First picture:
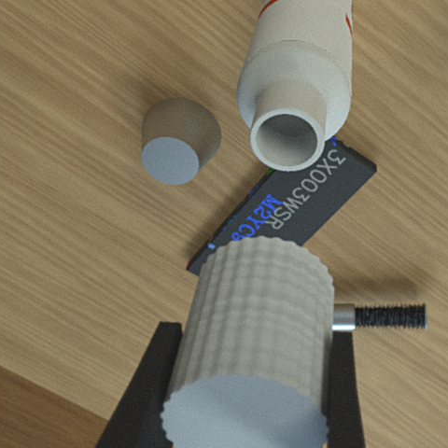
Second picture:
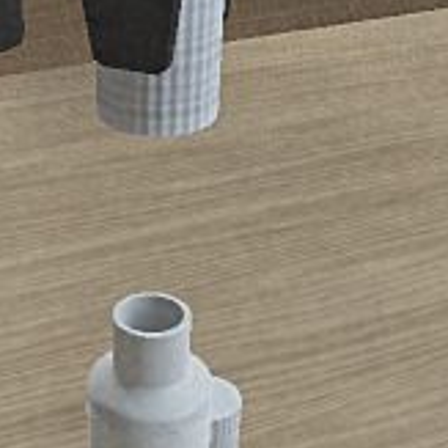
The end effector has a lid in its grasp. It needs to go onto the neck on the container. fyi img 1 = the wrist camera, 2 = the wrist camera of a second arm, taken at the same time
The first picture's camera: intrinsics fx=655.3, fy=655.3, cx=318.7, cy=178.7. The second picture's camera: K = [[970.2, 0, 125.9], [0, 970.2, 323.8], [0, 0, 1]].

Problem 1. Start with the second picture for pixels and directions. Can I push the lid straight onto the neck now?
Yes. It's lined up and straight, so slide it straight on.

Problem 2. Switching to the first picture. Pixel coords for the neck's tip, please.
(286, 140)

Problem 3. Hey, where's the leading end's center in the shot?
(266, 288)

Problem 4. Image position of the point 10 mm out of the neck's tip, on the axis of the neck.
(282, 169)

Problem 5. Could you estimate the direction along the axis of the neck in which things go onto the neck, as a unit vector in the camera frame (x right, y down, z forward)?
[0.05, -0.58, 0.81]

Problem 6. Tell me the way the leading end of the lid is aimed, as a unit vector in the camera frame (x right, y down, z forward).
[0.04, -0.58, 0.82]

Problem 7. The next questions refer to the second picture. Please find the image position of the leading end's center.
(157, 111)

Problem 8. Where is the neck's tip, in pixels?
(151, 313)

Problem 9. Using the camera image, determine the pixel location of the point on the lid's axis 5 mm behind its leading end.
(157, 82)

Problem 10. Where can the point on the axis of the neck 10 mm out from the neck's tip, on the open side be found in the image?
(152, 270)

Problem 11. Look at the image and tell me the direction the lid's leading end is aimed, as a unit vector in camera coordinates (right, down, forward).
[0.00, 0.81, 0.58]

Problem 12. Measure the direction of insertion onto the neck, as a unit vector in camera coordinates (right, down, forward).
[0.00, 0.81, 0.59]

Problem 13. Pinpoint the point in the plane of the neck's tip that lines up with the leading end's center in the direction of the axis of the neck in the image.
(152, 312)

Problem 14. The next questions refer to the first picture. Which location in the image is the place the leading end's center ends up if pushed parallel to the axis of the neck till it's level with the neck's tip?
(289, 140)
